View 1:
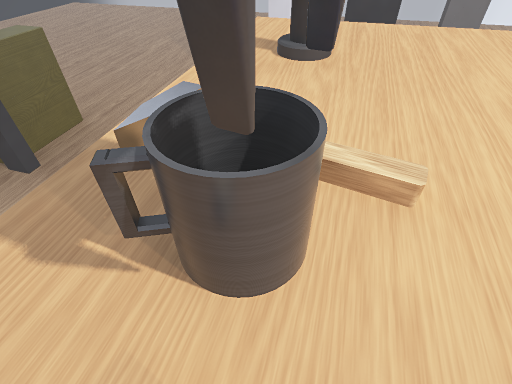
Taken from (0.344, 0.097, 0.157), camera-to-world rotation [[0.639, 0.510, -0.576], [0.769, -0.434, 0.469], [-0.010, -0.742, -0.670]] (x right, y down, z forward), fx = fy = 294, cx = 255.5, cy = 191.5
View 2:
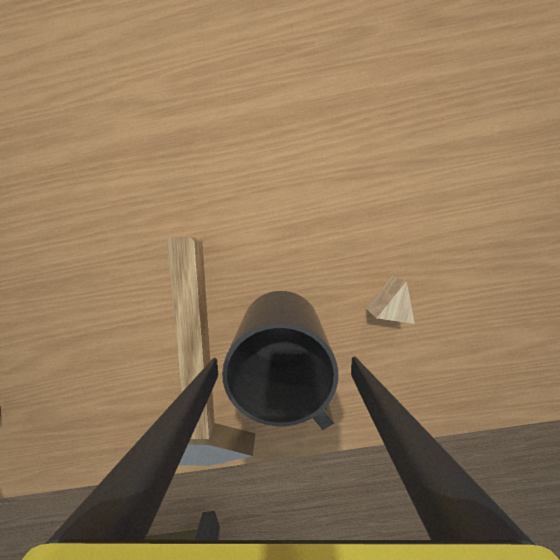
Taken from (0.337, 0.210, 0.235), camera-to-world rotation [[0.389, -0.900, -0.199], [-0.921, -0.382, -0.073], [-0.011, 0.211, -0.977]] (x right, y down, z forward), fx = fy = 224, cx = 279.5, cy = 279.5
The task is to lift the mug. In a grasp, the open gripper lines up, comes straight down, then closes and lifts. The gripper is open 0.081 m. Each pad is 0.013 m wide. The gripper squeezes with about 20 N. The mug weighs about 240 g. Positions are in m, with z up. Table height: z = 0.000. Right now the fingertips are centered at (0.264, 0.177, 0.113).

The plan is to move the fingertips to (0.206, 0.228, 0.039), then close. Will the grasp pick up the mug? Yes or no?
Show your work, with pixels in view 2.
Open fingertips: (170, 352) and (253, 352)
Their height above the table: 0.039 m
Way in: clear.
The fingers overlap it by 0.049 m from their tips.
Width at the pads: 0.004 m
Once gripped, the pads press on it head-on.
Weight: about 240 g
Center of mass: (284, 348), 0.044 m horizontally from the middle of where it's gripped
The pads can hold that.
Answer: Yes

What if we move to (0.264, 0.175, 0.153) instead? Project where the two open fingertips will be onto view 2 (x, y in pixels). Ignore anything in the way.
(197, 422) and (383, 421)

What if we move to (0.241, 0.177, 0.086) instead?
(217, 370) and (326, 369)

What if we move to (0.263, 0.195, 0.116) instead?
(187, 361) and (324, 359)

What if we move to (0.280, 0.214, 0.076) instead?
(192, 302) and (300, 301)

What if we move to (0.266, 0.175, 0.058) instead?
(239, 328) and (335, 327)

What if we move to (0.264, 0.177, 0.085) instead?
(228, 344) and (339, 343)

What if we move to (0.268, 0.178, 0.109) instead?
(220, 357) and (351, 356)

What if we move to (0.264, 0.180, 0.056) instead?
(233, 326) and (327, 325)
